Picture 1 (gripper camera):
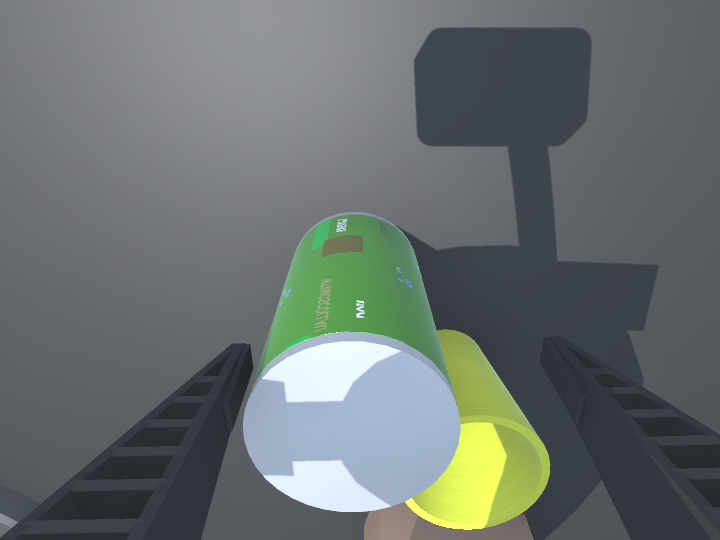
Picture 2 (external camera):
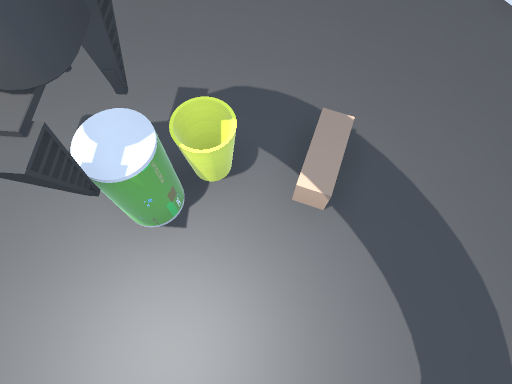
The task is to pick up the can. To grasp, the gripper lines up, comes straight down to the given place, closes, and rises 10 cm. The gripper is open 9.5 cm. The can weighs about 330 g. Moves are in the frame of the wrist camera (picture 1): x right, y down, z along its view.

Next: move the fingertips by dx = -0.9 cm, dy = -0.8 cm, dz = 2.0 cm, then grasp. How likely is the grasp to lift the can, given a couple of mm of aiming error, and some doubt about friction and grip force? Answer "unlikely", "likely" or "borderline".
likely

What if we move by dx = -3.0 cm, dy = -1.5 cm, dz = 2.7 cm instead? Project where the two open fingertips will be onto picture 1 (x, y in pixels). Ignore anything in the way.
(187, 305) and (435, 300)

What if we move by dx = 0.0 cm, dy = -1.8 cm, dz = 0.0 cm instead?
(252, 302) and (541, 295)

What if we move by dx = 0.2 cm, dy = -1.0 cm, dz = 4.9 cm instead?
(281, 312) and (503, 307)

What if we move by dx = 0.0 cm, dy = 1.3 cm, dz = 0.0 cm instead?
(252, 396) and (541, 390)

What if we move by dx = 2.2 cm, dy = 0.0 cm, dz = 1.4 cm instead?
(320, 349) and (587, 343)

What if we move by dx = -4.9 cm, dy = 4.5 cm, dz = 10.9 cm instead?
(206, 403) and (379, 399)
